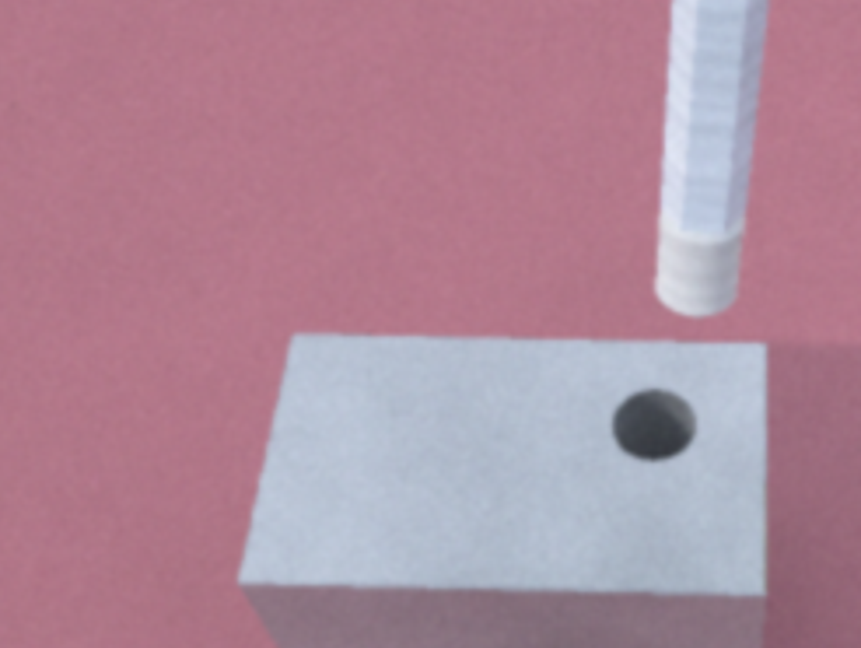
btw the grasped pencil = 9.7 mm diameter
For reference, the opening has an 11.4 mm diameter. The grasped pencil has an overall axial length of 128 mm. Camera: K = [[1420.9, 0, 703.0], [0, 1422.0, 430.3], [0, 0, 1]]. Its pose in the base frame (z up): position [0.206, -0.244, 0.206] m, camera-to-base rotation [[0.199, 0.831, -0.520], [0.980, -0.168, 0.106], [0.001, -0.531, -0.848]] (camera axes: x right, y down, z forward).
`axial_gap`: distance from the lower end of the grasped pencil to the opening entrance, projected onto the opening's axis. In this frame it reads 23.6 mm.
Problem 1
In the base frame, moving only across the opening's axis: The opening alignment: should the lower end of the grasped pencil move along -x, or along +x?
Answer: +x
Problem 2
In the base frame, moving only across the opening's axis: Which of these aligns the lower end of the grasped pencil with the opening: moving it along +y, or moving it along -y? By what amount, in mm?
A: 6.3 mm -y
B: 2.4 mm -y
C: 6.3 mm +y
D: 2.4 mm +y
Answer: A
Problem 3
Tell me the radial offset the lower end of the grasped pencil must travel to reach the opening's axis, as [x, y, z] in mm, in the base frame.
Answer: [2.3, -6.3, 0.0]
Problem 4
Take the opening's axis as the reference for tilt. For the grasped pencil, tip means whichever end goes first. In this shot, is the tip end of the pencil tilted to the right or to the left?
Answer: It's tilted to the left.
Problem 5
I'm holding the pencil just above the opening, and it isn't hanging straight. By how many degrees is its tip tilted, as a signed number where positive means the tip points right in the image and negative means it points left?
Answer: -4°
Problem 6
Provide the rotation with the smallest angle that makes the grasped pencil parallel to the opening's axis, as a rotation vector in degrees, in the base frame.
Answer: [6, 11, 0]
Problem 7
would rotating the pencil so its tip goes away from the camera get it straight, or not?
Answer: yes
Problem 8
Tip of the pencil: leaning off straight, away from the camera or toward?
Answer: Toward
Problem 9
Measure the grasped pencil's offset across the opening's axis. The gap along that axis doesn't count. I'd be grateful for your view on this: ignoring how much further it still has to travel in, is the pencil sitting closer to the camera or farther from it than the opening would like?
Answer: farther
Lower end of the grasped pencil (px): x=696, y=295
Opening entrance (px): x=654, y=424
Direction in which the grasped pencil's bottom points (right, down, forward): [-0.07, 0.70, 0.71]
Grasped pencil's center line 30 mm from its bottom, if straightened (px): x=695, y=117
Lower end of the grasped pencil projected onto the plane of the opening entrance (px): x=696, y=402
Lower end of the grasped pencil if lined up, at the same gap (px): x=648, y=319
